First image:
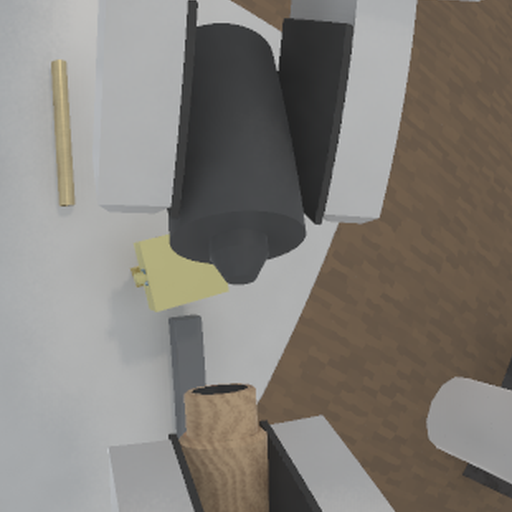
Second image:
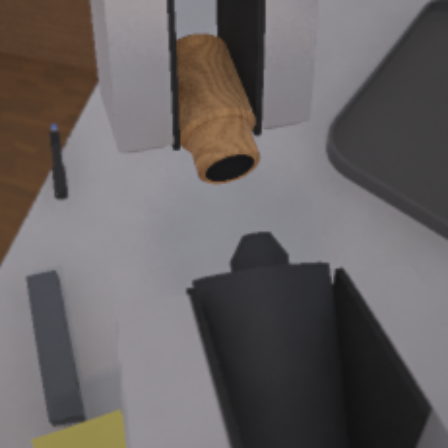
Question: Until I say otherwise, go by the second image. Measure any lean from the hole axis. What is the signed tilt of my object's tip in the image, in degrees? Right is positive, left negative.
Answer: 11°

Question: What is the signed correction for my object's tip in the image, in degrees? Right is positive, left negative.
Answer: -11°

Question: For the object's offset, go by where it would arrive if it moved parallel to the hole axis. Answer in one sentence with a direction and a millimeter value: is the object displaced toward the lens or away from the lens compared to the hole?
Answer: It is displaced 9 mm toward the lens.

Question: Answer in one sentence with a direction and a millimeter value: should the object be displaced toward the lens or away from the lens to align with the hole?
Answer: It should be displaced 9 mm away from the lens.

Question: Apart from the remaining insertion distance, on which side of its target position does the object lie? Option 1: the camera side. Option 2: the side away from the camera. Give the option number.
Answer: 1

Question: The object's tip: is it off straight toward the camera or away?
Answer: Toward, by 11°.

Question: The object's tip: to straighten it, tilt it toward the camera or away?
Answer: Away, by 11°.
